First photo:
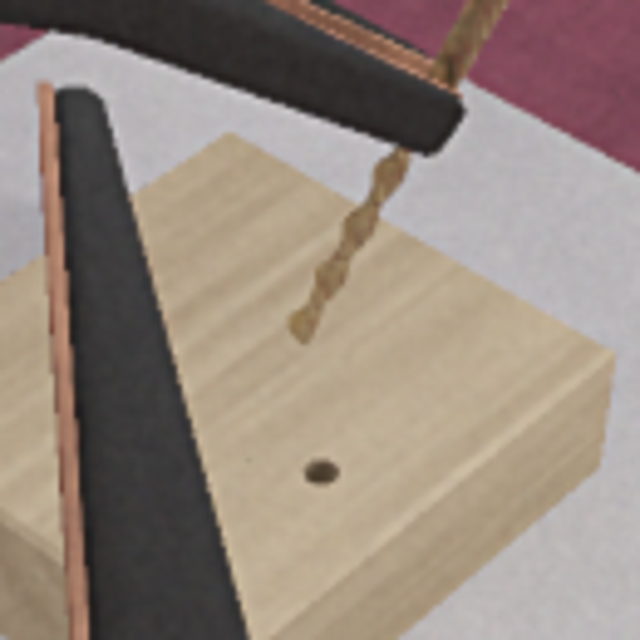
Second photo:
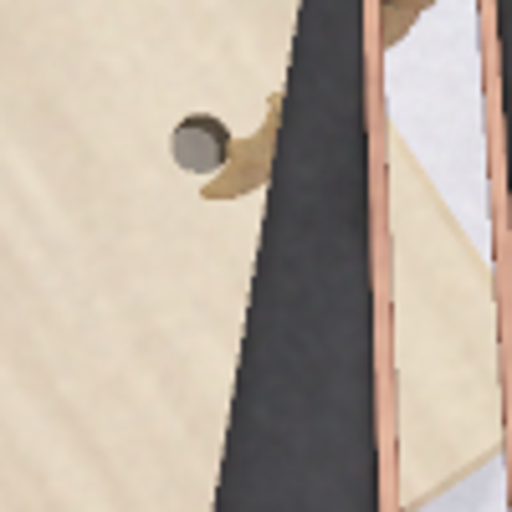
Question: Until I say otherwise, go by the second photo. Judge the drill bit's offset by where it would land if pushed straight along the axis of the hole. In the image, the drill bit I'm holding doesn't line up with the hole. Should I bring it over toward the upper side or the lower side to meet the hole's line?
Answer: upper

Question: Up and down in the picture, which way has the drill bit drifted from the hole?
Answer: Down

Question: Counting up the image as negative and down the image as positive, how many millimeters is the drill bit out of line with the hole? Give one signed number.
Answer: +3.5 mm

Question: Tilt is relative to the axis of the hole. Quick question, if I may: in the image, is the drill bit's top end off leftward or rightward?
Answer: It is off 12° rightward.

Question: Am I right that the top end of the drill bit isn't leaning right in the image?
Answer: No

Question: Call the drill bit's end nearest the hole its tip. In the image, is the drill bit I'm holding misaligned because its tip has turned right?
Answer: No

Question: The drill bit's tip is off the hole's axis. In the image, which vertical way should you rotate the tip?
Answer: Up

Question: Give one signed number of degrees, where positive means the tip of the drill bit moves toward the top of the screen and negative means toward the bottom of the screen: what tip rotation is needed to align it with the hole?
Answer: 15

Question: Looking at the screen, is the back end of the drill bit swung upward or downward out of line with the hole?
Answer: upward
